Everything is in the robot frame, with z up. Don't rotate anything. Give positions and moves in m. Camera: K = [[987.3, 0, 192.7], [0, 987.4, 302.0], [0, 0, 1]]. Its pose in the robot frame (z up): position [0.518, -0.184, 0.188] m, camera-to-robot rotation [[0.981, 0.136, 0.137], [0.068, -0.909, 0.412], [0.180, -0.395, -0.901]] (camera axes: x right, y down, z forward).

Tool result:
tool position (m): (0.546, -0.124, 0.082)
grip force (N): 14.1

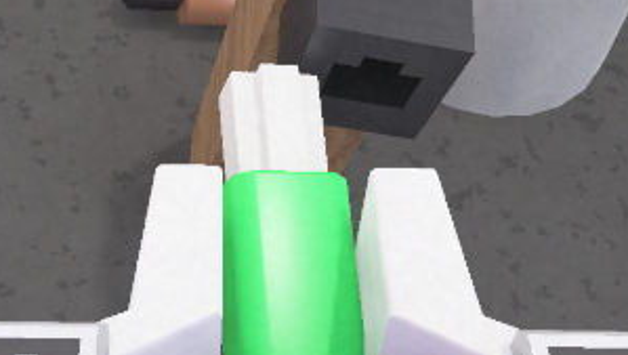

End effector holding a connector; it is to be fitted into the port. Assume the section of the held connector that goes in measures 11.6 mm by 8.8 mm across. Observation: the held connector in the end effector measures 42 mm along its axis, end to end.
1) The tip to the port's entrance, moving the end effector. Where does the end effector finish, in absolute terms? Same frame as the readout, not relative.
(0.560, -0.122, 0.083)
